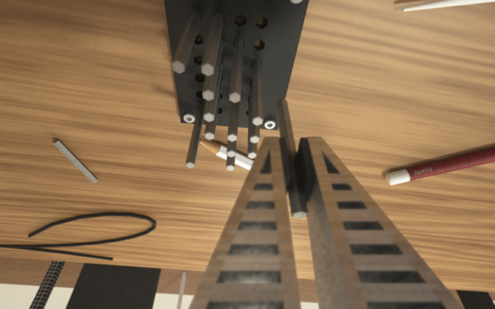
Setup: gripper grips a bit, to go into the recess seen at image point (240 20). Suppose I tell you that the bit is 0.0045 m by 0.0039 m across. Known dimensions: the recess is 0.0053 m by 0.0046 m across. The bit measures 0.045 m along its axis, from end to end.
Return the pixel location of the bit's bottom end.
(281, 102)

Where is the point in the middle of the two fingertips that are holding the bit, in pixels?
(289, 151)

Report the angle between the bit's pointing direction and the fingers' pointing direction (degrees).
1°

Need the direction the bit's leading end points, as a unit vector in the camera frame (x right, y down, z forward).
[-0.02, -0.76, 0.65]

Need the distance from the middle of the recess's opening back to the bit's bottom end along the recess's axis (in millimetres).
35 mm

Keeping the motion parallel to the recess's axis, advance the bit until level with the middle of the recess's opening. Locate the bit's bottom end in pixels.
(275, 53)

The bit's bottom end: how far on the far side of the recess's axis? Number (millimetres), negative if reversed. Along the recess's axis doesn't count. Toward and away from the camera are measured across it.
15

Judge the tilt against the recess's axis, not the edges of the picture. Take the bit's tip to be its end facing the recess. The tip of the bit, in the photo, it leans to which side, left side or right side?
left

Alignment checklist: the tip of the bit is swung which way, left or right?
left
